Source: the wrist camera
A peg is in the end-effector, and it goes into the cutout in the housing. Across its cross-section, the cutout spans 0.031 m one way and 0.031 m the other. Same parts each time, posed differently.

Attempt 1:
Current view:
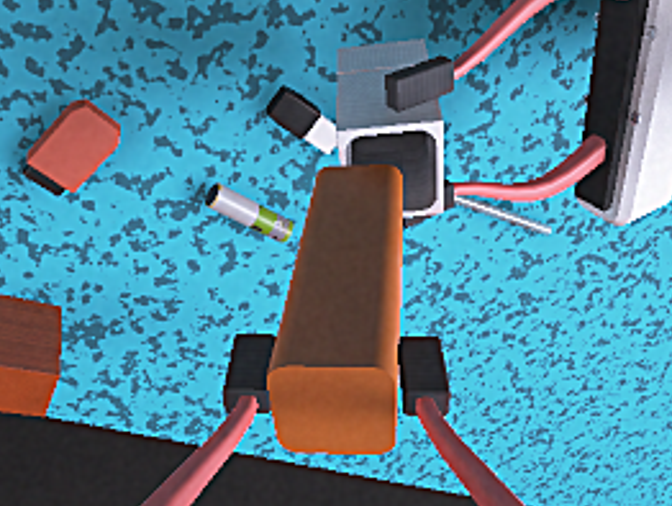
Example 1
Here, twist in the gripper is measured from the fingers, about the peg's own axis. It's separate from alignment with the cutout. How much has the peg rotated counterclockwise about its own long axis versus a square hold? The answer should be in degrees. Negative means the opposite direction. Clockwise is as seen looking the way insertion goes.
4.6

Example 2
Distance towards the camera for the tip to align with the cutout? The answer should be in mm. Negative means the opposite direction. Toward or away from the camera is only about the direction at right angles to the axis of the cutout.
10.0

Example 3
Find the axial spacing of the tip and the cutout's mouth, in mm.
1.8 mm

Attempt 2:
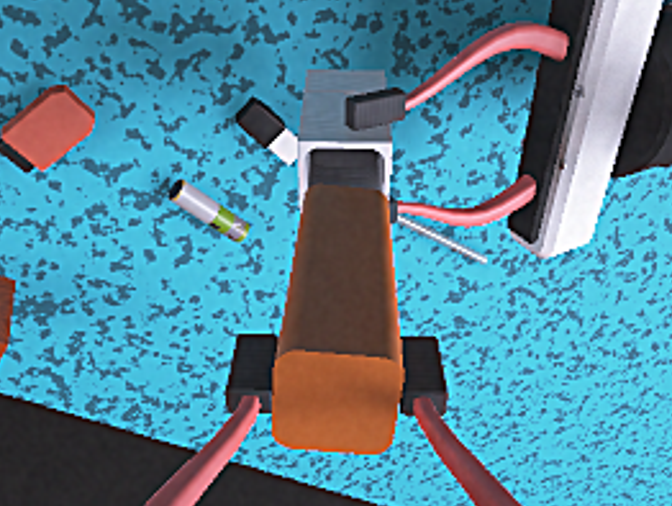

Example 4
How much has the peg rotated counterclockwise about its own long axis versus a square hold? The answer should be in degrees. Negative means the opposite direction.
-4.3

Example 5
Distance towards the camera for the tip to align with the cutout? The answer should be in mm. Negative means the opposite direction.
3.0

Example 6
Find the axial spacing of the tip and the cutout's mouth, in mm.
25.2 mm

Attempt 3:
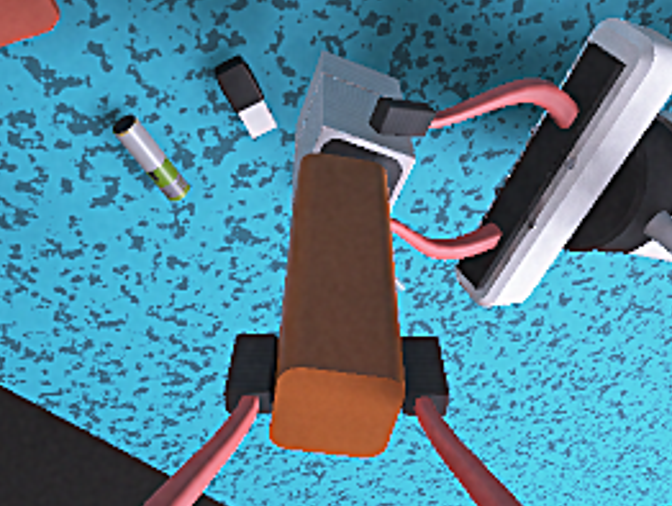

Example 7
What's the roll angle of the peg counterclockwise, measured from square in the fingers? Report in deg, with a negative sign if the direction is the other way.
-9.3

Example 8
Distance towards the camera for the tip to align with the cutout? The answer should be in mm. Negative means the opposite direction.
-1.8

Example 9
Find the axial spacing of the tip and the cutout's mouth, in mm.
10.3 mm
